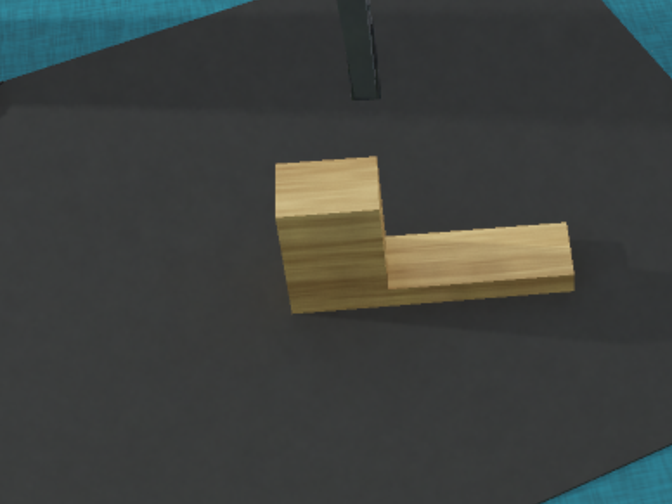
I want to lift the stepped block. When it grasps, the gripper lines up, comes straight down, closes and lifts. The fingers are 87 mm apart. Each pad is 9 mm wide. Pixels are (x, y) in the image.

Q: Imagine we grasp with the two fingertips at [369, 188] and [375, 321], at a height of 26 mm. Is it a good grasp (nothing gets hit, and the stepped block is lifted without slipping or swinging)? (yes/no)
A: yes
